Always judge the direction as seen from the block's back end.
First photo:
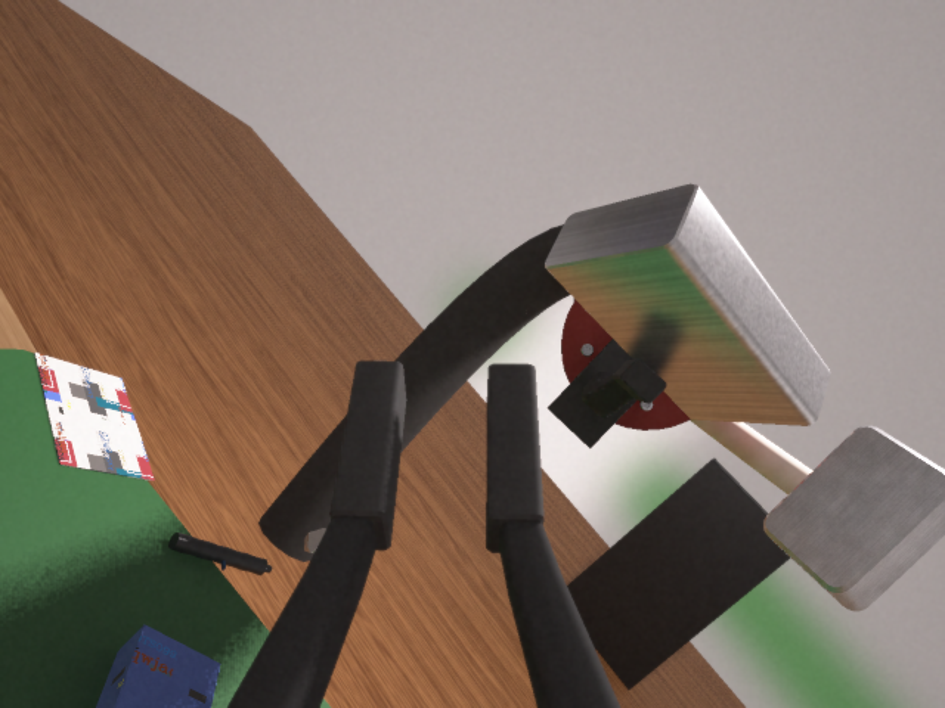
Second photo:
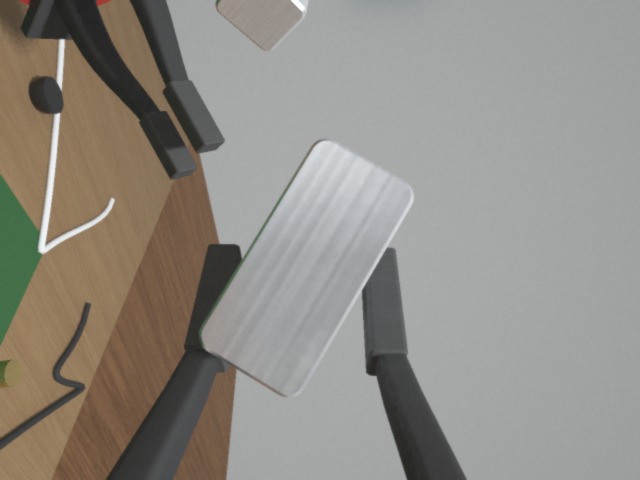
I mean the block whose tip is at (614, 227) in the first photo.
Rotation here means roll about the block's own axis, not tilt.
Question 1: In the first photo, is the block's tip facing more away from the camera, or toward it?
toward
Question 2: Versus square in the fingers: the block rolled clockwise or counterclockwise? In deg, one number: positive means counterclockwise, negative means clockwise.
-30
